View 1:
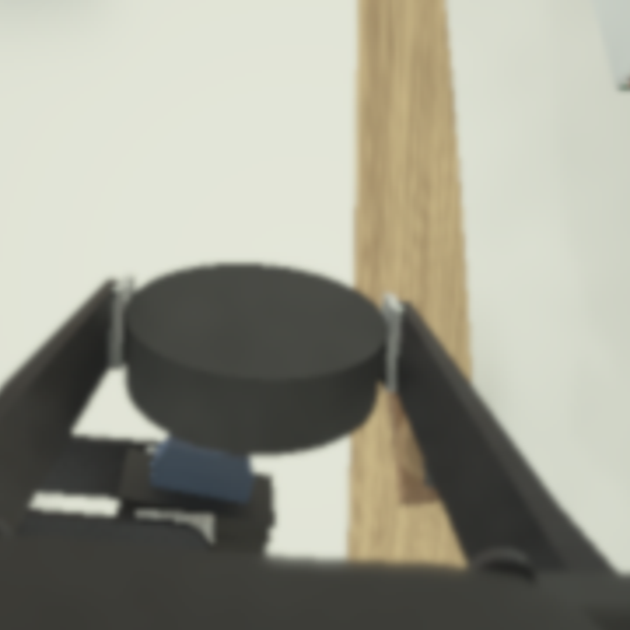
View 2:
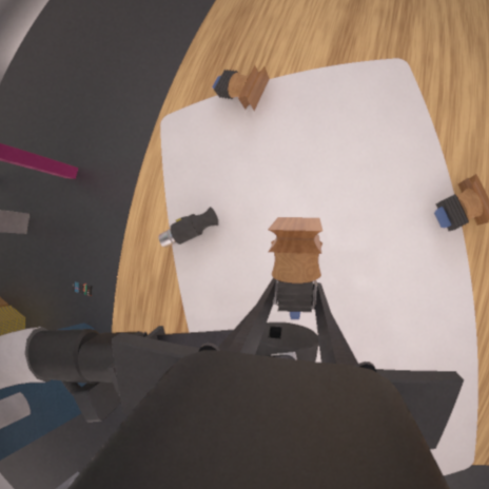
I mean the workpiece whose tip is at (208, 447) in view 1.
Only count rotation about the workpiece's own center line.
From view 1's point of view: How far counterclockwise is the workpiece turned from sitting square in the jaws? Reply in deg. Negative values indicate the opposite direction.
0.3
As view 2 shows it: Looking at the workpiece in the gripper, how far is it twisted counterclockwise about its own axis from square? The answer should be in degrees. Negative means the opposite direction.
-0.3
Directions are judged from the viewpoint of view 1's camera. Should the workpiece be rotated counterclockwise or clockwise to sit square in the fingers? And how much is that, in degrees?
0.3 degrees clockwise
